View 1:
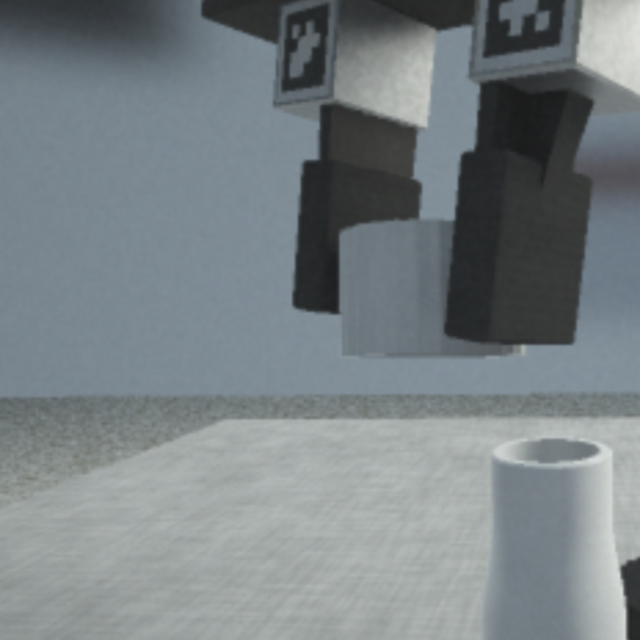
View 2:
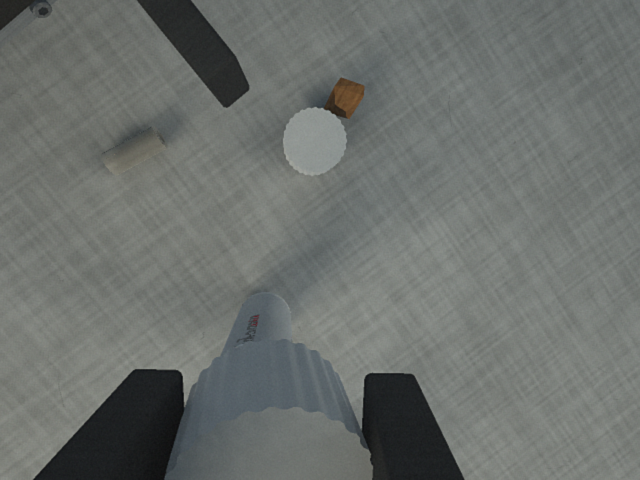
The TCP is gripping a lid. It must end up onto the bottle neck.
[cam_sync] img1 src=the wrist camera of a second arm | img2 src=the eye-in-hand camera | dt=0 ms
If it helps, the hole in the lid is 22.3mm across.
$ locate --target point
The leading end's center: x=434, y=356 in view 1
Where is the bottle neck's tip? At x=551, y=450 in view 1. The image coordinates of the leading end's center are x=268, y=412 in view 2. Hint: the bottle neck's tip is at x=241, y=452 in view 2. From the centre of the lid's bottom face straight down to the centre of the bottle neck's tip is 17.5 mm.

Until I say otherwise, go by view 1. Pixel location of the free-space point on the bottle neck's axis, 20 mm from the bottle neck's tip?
x=549, y=332
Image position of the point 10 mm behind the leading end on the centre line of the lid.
x=433, y=289
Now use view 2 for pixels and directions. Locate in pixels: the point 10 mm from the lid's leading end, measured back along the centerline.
x=270, y=456
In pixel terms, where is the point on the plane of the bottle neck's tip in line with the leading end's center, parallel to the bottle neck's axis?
x=271, y=367
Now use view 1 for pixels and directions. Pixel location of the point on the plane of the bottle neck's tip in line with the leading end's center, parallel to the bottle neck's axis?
x=438, y=468
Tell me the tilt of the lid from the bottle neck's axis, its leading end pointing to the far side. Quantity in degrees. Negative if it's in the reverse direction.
-7
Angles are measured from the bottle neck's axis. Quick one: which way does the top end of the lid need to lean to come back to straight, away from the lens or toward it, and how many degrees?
Toward the lens, 7°
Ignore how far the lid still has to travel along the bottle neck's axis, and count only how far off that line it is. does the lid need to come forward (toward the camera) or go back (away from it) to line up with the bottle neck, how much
back, 9.4 mm
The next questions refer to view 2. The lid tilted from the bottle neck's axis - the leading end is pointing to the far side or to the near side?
near side
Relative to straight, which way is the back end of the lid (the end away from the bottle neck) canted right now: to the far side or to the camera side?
Far side
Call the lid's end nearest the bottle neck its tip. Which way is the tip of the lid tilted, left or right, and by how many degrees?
Left, 5 degrees
